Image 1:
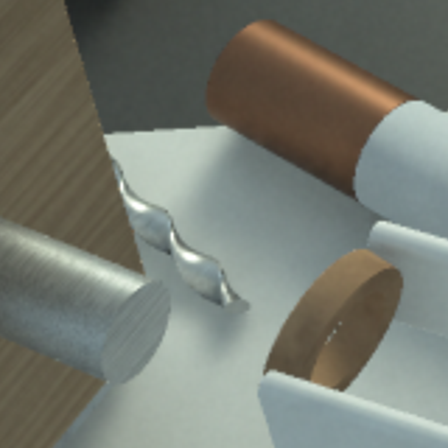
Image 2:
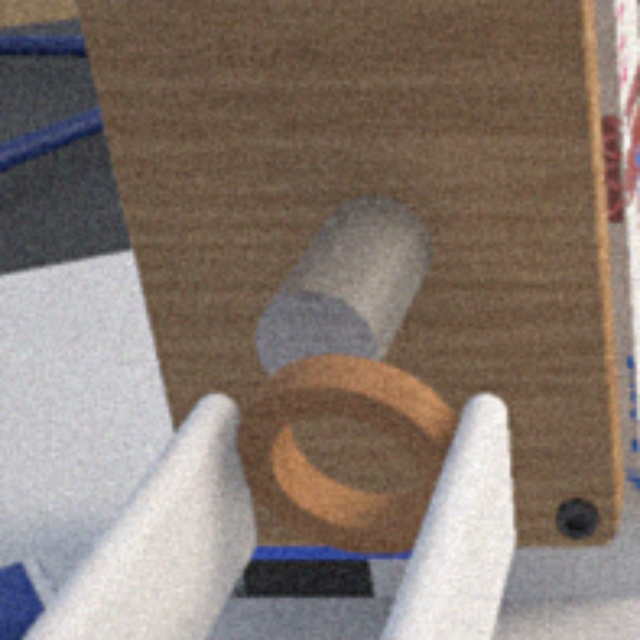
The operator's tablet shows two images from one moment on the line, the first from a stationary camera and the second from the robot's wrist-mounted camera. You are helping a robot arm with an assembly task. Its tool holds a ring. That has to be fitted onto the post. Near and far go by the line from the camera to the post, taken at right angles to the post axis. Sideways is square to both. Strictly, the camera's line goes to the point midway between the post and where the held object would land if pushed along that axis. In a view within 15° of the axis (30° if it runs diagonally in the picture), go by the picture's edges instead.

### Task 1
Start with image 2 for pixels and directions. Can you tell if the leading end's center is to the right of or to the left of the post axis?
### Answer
right
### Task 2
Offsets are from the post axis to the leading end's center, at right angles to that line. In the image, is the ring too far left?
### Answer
No
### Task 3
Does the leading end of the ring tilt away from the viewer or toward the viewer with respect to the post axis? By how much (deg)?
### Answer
toward, 12°
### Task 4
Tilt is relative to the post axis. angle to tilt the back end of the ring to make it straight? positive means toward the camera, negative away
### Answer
+12°
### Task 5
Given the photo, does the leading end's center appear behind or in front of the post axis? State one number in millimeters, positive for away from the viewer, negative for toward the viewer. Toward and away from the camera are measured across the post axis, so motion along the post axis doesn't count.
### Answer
-5.9
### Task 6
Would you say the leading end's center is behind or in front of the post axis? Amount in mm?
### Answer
in front, 5.9 mm
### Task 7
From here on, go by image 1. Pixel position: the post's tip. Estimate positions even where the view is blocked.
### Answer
[136, 333]
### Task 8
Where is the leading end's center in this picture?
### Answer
[317, 323]
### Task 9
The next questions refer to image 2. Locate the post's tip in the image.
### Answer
[317, 347]
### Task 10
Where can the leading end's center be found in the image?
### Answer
[363, 440]
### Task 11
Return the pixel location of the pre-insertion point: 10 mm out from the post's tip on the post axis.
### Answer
[290, 392]
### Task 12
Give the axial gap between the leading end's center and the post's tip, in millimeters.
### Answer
20.3 mm
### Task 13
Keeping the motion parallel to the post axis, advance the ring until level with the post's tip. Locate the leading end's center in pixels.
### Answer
[410, 343]
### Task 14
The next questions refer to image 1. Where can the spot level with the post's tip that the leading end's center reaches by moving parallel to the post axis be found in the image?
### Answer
[186, 269]
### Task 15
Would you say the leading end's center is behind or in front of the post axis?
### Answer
behind
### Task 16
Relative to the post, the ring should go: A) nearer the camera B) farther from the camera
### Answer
A
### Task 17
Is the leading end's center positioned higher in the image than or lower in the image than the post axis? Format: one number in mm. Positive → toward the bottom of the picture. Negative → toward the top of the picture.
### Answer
-9.3
